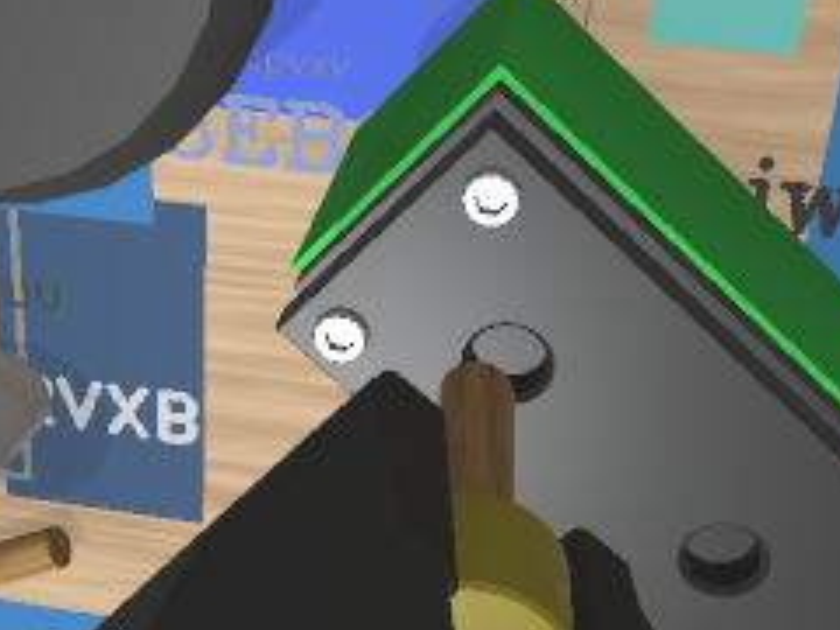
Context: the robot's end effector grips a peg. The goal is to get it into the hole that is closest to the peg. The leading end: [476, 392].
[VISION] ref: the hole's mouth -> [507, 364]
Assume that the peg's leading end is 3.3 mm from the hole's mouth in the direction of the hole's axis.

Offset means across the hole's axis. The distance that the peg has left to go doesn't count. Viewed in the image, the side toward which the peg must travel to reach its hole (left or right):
Right
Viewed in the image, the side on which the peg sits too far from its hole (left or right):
Left
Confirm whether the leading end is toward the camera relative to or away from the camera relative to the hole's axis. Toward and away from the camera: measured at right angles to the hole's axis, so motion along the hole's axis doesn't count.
away
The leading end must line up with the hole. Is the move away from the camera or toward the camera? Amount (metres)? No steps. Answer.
toward, 0.002 m
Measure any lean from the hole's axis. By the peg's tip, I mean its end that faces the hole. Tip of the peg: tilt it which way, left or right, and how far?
3.1° to the right
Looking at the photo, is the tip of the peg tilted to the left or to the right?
To the left.
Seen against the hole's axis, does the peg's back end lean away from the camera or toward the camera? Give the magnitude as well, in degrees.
away, 1.4°
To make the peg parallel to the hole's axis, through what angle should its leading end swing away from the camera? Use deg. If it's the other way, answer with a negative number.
+1.4
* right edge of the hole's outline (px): [547, 369]
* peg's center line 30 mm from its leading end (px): [470, 573]
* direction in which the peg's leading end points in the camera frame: [0.12, -0.43, 0.90]
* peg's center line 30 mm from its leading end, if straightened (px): [452, 564]
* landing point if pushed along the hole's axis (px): [478, 377]
